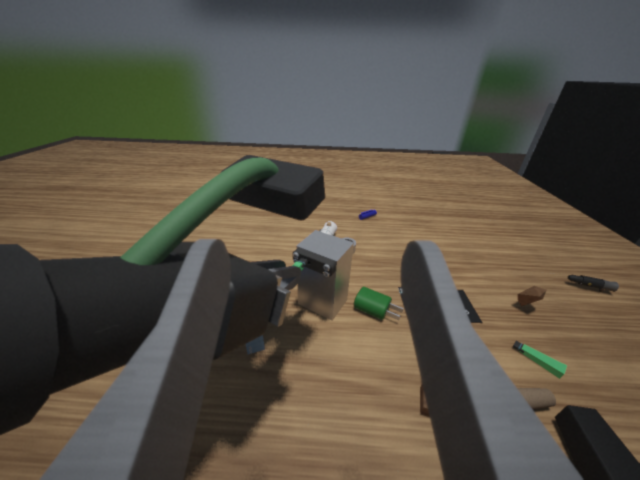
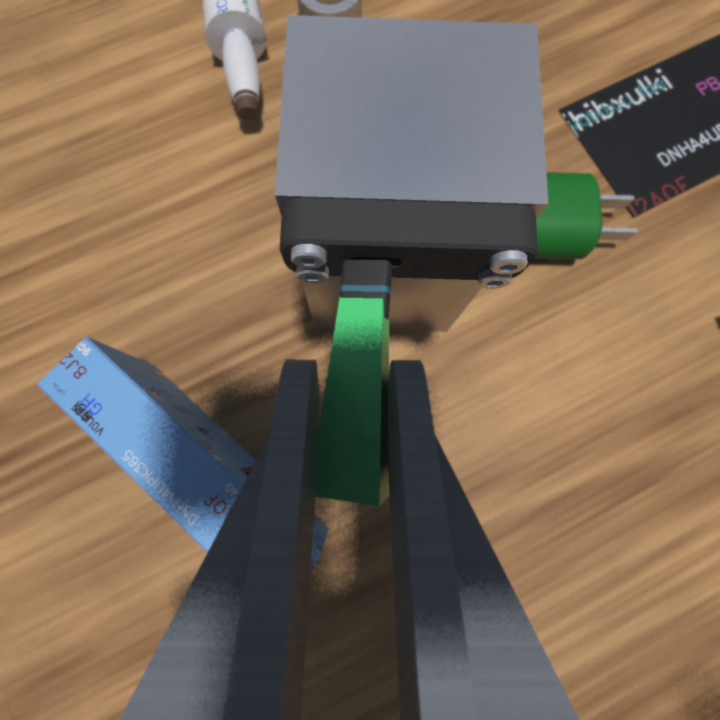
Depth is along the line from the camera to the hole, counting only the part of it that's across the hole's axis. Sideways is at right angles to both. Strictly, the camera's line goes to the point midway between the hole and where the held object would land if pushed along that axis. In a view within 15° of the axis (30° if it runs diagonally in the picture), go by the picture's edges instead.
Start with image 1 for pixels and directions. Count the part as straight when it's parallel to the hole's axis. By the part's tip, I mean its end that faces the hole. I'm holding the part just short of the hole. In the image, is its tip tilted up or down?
Up

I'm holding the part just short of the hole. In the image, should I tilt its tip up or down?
Down

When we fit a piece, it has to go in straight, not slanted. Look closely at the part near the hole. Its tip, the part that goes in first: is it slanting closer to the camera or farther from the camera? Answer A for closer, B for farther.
A

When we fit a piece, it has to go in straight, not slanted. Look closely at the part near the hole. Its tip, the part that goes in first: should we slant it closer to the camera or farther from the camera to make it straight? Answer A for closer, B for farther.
B

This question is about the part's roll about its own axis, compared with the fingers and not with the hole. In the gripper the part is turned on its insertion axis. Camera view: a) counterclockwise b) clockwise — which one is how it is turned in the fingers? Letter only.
a

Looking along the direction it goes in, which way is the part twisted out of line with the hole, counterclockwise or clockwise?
It's twisted 16° counterclockwise out of line.

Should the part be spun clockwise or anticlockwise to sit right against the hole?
clockwise

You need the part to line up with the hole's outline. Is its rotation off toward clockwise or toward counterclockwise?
It's off toward counterclockwise.

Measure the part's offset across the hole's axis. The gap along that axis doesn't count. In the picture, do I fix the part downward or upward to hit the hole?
Fix it downward in the picture.

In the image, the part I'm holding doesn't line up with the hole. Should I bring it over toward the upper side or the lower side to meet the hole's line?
lower
